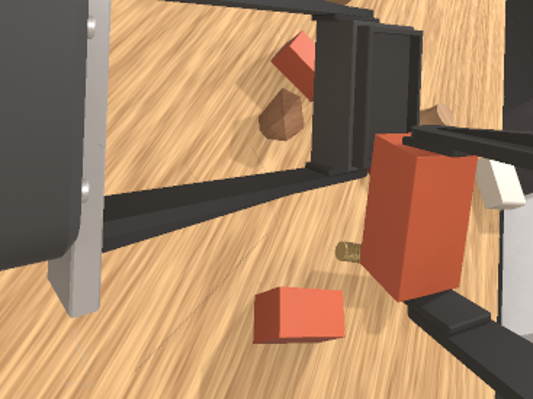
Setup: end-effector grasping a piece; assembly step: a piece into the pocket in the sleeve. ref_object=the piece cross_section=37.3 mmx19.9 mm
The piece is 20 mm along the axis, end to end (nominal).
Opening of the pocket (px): [395, 96]
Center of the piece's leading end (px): [396, 195]
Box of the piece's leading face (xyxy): [359, 132, 432, 262]
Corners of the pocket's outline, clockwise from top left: [373, 31], [420, 35], [415, 153], [368, 162]
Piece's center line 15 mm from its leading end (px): [427, 217]
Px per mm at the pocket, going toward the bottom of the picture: 3.0
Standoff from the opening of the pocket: 14.7 mm
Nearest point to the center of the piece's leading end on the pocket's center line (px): [431, 100]
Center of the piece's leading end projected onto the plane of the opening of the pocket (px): [360, 184]

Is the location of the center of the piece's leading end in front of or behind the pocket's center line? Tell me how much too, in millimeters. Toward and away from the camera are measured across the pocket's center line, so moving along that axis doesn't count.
8.5 mm in front

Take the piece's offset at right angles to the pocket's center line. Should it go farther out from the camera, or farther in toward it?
Farther out from the camera, 8.5 mm.

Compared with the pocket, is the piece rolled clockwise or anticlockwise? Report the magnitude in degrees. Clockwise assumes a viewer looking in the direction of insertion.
0.2 deg clockwise

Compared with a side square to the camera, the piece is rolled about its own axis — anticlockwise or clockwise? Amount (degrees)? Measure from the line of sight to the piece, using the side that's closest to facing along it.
33.1 deg anticlockwise

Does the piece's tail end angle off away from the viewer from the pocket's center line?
No

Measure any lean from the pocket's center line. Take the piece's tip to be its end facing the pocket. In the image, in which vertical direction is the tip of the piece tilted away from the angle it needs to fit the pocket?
Up

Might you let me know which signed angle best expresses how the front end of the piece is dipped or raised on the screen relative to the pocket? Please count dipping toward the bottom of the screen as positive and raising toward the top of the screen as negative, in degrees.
-10.2°
